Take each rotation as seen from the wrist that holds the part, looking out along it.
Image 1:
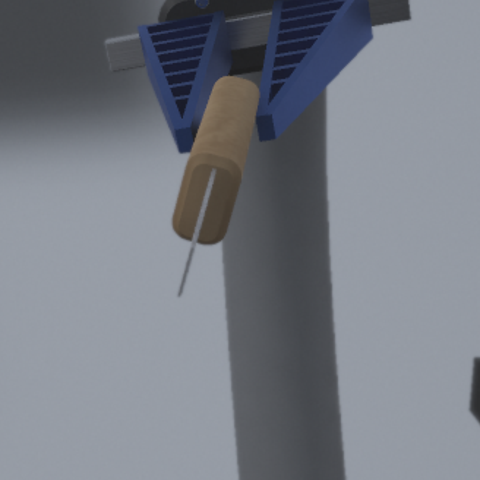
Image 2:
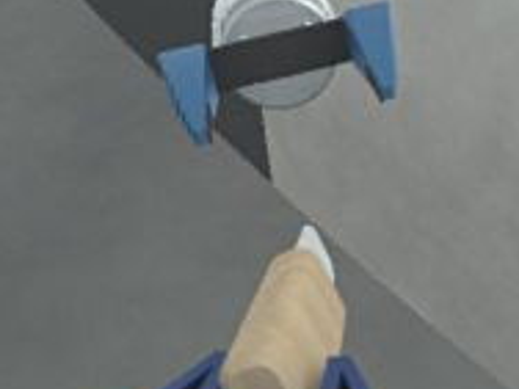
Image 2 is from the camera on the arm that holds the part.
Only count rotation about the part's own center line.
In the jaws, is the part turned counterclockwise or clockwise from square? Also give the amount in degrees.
25° counterclockwise
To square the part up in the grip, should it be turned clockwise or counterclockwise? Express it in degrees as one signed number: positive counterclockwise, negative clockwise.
-25
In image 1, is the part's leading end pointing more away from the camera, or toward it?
Toward
